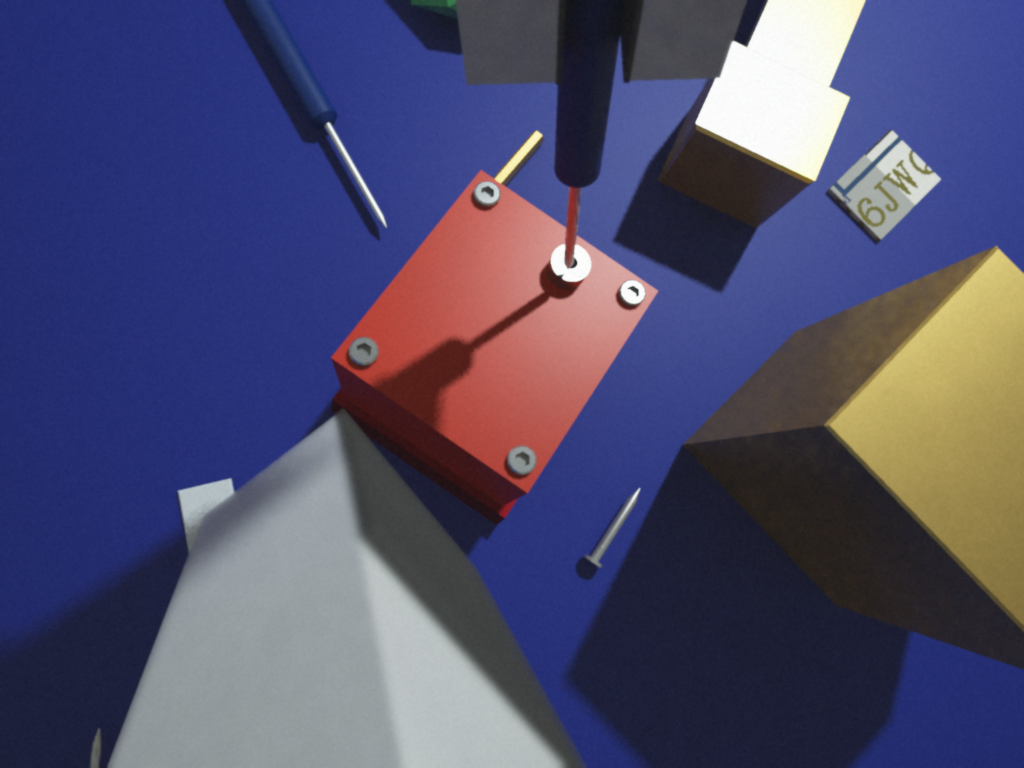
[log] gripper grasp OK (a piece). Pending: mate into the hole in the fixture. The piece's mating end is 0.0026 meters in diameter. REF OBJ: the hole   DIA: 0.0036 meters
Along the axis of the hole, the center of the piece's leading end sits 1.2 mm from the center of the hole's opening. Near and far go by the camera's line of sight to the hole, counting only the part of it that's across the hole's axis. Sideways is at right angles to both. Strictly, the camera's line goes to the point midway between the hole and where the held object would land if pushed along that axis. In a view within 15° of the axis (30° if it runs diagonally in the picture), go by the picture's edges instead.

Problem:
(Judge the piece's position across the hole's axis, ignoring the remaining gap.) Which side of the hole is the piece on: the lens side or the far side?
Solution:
the lens side

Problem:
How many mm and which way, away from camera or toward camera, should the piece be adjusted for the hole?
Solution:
2.7 mm away from the camera.

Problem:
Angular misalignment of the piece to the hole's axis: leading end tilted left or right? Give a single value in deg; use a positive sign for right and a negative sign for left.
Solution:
12

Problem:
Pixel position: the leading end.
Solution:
[567, 269]

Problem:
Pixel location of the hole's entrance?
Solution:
[571, 262]

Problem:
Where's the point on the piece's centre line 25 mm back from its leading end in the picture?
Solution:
[573, 212]

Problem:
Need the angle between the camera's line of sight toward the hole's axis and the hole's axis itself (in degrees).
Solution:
28 degrees

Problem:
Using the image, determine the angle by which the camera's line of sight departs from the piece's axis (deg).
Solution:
28 degrees

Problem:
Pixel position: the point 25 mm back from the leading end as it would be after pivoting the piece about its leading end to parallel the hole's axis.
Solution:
[595, 221]

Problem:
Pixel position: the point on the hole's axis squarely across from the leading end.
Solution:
[572, 260]

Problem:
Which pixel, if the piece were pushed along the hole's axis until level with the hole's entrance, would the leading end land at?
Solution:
[566, 271]
